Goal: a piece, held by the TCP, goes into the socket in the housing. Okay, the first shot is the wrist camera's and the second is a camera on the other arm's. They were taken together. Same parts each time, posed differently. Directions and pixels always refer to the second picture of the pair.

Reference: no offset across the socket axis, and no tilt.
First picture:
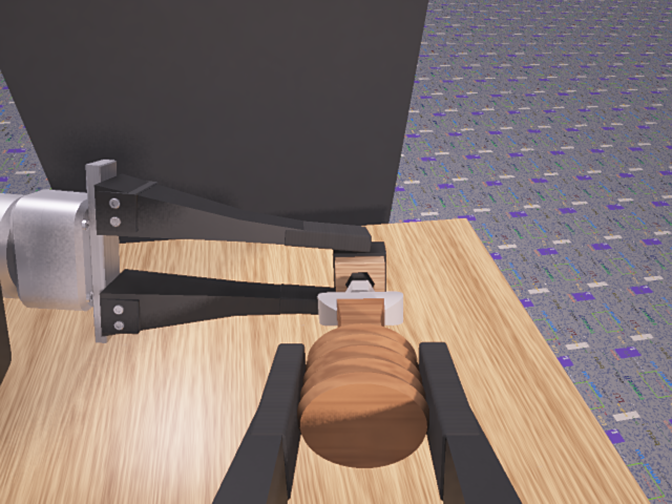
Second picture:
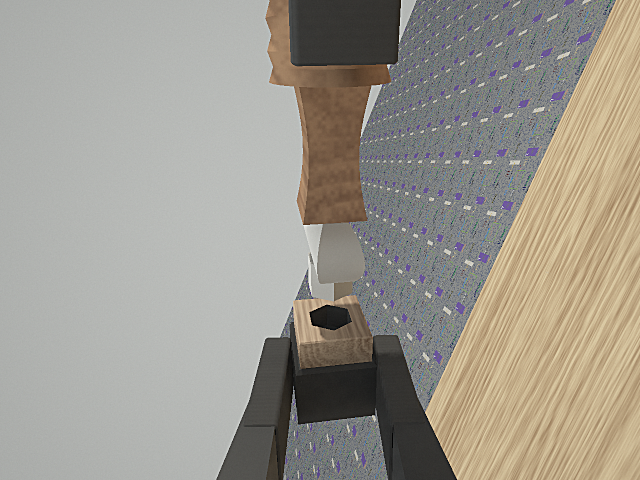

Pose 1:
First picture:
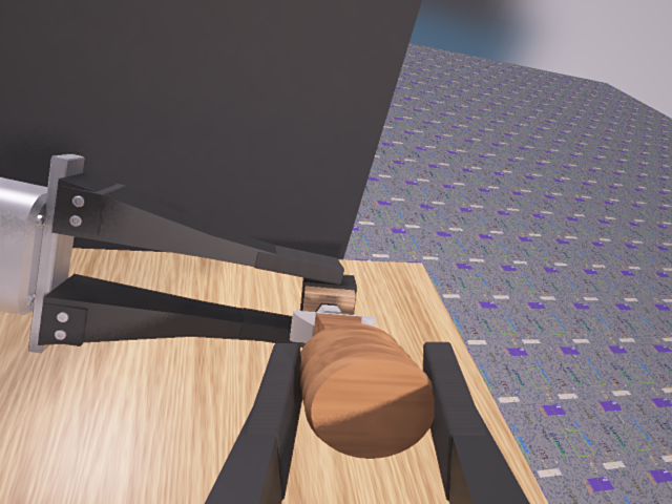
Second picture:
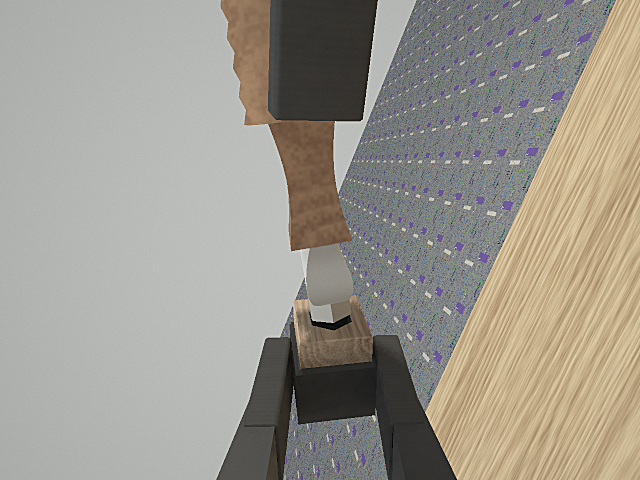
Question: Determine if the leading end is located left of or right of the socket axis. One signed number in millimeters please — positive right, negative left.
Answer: 0
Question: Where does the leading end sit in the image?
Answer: (330, 312)
